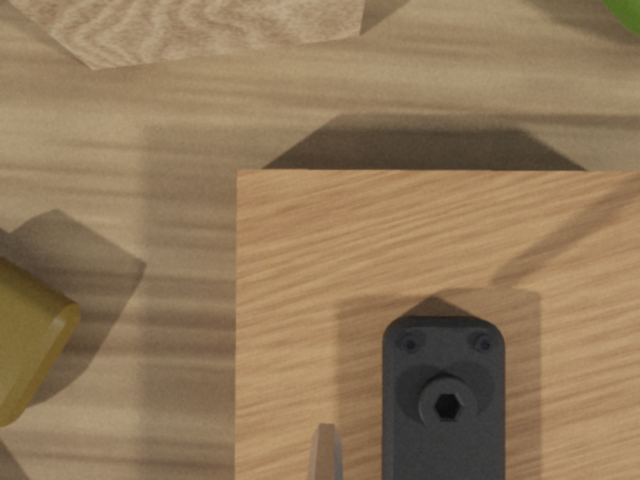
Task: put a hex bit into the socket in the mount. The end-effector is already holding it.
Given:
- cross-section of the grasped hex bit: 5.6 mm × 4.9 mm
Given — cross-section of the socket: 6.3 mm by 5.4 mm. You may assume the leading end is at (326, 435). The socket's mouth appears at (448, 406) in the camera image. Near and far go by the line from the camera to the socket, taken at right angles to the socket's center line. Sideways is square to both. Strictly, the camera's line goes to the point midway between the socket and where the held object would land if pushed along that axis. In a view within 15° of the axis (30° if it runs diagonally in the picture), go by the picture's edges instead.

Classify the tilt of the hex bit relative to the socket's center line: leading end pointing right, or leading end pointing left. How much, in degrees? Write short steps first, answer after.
Leading end at (326, 435)
20 mm back along its center line: (325, 468)
If it were straight, that would be at (327, 471)
The difference has a component of 0.6 px left
At about 6.2 px/mm, that's 0.6 / 6.2 = 0.1 mm
Its back end leans asin(0.1 / 20) = 0° that way
So: 0 degrees

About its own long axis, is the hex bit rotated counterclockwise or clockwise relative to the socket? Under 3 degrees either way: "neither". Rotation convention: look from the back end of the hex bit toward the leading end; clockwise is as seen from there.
neither

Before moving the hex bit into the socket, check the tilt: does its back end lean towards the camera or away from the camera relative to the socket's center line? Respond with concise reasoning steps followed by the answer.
If it were straight, the hex bit would be seen about 16° from end-on
It's seen about 15° from end-on
Its back end leans 16 - 15 = 1° towards the camera, so its leading end points away from the camera
So: Towards
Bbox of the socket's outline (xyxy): [435, 394, 461, 419]
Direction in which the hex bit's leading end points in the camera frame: [0.01, 0.05, 1.00]
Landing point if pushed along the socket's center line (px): (325, 412)
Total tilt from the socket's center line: 2 degrees
